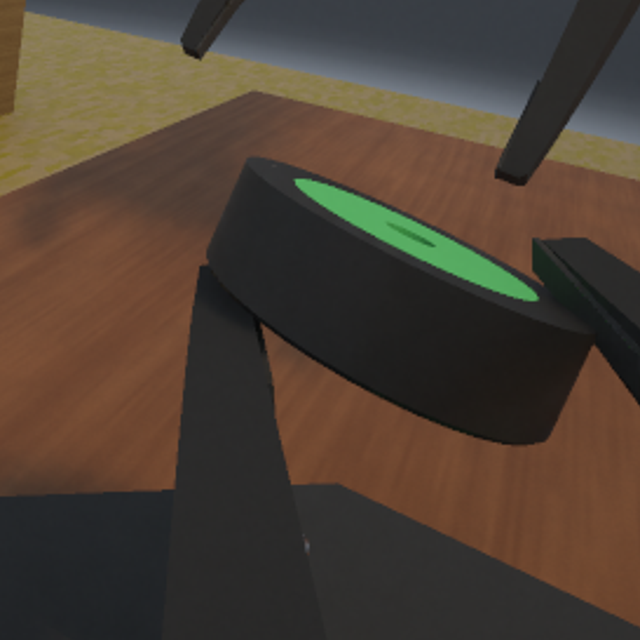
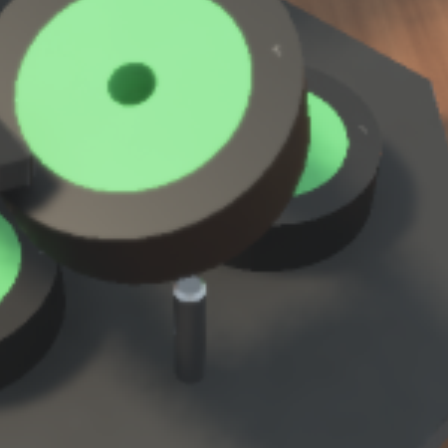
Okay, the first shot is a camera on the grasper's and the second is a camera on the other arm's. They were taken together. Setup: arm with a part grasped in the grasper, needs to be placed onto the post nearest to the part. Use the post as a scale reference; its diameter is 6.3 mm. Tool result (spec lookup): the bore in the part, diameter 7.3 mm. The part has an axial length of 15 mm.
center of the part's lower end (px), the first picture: (365, 333)
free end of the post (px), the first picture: (289, 535)
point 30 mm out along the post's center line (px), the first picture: (322, 352)
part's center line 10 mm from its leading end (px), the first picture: (394, 269)
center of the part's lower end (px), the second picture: (153, 142)
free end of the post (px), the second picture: (189, 285)
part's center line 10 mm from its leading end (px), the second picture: (139, 105)
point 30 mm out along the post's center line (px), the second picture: (188, 165)
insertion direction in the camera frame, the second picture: [-0.03, 0.51, 0.86]
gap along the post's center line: 35.3 mm
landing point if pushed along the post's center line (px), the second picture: (159, 286)
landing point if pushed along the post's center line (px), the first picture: (324, 553)
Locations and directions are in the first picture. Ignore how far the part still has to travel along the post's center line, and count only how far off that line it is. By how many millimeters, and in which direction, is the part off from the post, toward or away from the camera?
1.3 mm toward the camera
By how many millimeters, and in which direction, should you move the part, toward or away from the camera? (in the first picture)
1.3 mm away from the camera
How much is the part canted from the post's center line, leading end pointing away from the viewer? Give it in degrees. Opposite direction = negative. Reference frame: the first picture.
-11
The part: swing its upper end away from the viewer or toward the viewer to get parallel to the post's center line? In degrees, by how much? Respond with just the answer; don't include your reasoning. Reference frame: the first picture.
toward, 11°
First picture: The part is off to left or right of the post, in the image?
Right
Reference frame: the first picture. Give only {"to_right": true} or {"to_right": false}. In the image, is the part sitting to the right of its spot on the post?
{"to_right": true}
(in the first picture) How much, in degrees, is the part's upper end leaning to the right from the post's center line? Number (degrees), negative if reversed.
13
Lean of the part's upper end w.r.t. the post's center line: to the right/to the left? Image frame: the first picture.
right
